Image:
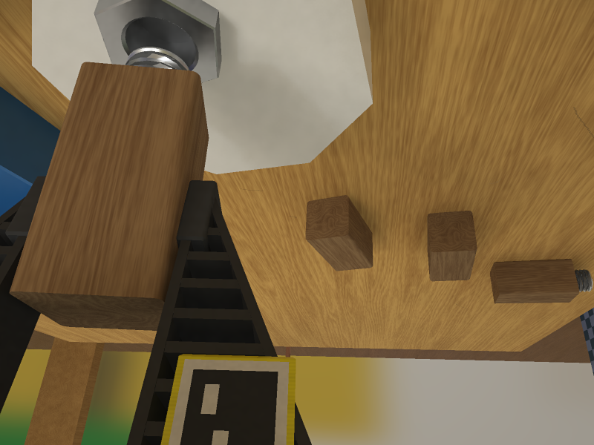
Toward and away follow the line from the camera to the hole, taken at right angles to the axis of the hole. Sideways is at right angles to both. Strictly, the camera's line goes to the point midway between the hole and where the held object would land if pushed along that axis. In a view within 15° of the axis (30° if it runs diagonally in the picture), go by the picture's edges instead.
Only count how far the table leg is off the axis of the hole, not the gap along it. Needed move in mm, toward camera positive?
2 mm
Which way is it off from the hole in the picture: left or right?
Right
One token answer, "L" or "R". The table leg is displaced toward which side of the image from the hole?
R
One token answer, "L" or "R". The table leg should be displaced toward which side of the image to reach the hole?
L
